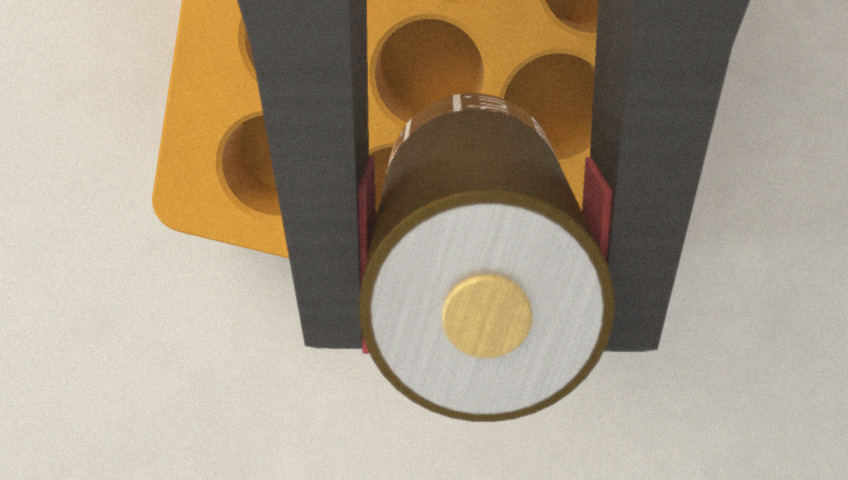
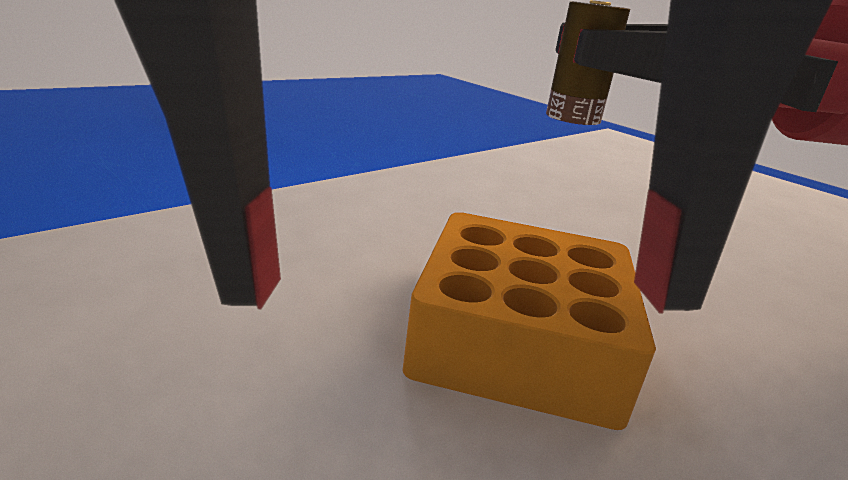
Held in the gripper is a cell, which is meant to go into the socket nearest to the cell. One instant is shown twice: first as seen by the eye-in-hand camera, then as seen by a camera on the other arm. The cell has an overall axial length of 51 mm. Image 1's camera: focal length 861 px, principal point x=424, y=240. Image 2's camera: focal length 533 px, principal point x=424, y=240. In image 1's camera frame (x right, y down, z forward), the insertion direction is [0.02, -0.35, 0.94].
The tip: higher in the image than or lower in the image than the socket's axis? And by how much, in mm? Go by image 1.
0.5 mm lower
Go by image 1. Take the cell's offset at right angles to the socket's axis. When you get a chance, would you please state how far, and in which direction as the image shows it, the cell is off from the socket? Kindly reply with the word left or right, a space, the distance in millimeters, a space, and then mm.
right 7.8 mm
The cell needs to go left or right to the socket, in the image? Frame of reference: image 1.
Left
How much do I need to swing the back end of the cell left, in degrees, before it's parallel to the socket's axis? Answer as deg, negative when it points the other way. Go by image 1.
0
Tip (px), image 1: x=471, y=175
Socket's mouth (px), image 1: x=429, y=75
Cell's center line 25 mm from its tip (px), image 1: x=477, y=230
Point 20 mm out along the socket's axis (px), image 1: x=428, y=90
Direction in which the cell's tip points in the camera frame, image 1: [0.02, -0.35, 0.94]
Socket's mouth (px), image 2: x=533, y=269
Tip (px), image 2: x=573, y=118
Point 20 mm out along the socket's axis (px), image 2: x=540, y=238
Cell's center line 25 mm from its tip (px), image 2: x=585, y=63
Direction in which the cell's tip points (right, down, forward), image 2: [-0.11, 0.89, 0.44]
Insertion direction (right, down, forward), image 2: [-0.11, 0.89, 0.44]
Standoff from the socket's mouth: 87.8 mm
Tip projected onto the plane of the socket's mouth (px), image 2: x=535, y=276
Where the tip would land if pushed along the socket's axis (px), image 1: x=460, y=77
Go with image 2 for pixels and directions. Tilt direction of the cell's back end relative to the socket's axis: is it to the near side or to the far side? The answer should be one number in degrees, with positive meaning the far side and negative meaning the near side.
0
